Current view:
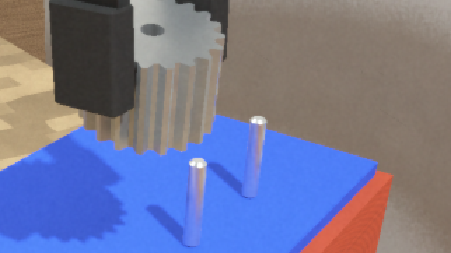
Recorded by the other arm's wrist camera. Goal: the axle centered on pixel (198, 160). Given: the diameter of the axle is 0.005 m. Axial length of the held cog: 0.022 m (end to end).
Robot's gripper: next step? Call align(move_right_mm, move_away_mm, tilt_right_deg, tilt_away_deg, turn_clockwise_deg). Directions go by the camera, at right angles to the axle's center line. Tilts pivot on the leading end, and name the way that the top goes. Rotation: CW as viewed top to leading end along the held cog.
align(13.7, 21.4, -1, 11, 0)
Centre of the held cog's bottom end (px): (147, 114)
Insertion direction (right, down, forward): [-0.09, 0.82, 0.57]
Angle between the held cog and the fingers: 13°
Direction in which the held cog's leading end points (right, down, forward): [-0.10, 0.69, 0.72]
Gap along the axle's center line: 21 mm
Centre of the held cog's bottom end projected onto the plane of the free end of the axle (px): (143, 193)
